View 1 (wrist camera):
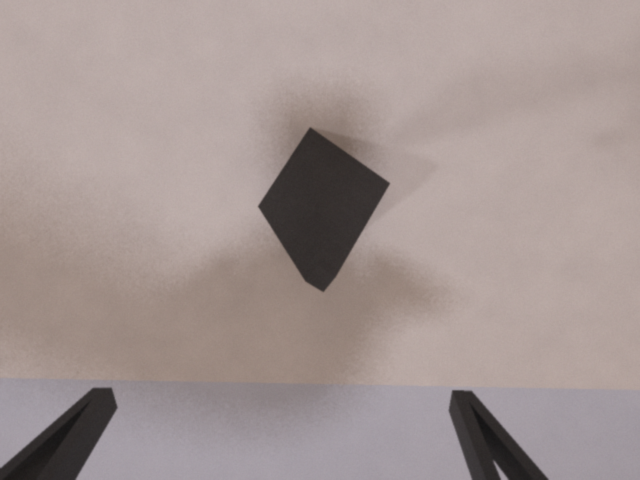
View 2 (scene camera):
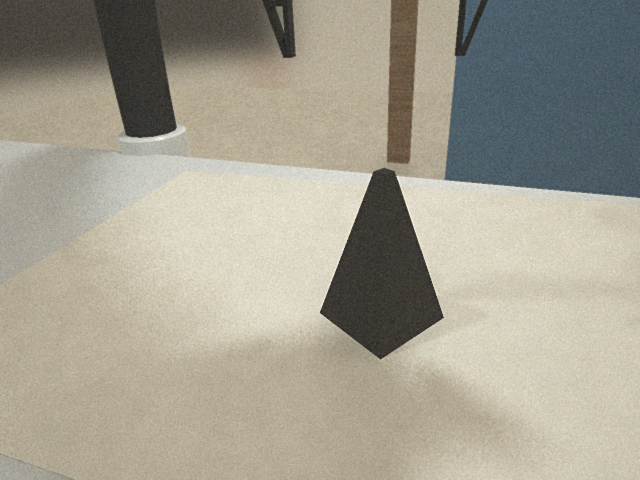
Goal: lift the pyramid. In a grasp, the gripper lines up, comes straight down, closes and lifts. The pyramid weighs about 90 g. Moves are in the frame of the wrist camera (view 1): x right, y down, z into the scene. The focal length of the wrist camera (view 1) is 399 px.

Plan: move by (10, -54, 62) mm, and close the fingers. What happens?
The fingers miss it, and close on air.

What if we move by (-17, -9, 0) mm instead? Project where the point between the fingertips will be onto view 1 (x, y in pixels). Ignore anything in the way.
(205, 360)

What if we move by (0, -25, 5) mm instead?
(283, 283)

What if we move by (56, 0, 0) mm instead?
(535, 399)

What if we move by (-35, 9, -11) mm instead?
(95, 465)

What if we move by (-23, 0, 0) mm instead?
(177, 399)

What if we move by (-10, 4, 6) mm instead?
(243, 403)
